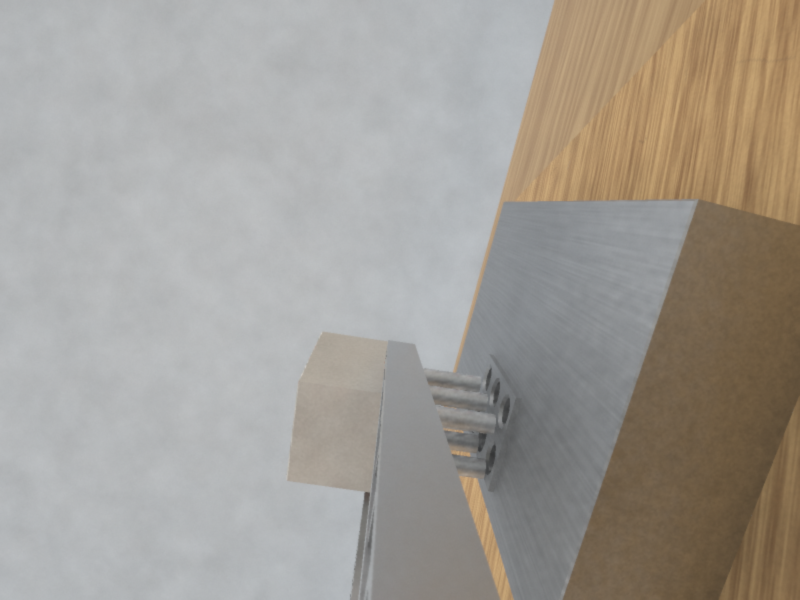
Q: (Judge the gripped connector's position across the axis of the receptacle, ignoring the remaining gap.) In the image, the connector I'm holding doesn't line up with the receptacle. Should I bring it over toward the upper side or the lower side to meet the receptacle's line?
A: upper
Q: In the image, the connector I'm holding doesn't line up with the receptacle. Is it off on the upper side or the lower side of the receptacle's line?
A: lower
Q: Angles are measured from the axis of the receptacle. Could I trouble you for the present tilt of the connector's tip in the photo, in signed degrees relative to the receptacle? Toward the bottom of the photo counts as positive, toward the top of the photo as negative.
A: -5°
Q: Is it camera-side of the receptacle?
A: No.
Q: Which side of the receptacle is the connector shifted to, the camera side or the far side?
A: The far side, 2.0 mm.
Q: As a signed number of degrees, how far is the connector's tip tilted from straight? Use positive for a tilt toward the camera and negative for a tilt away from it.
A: +2°
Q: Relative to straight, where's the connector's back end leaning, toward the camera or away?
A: It's leaning away from the camera.
